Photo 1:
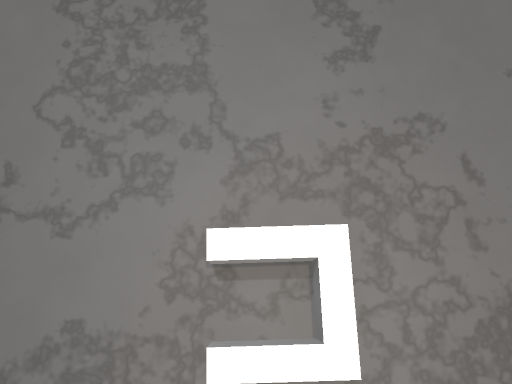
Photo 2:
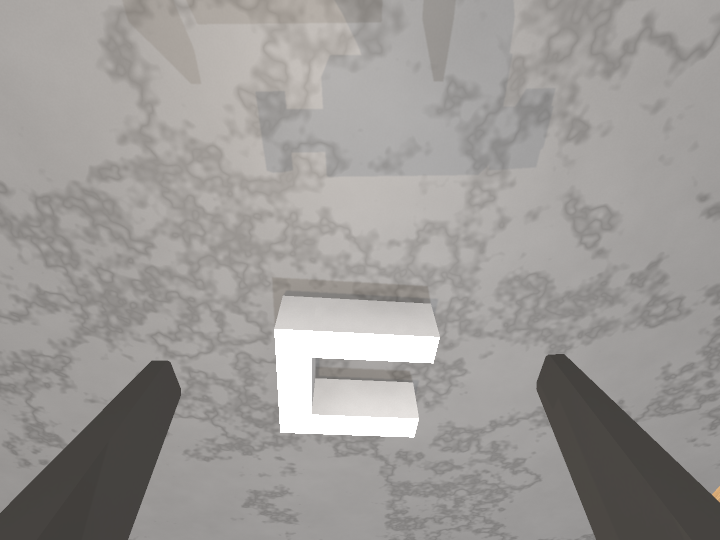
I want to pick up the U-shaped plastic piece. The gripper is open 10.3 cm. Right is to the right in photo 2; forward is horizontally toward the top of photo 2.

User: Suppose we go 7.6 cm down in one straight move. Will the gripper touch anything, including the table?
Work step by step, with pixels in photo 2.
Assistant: Path of the gripper's tip: (358, 372) to (357, 243)
Height above the table: 12.7 cm to 5.1 cm
Nothing is in the way.
Answer: No
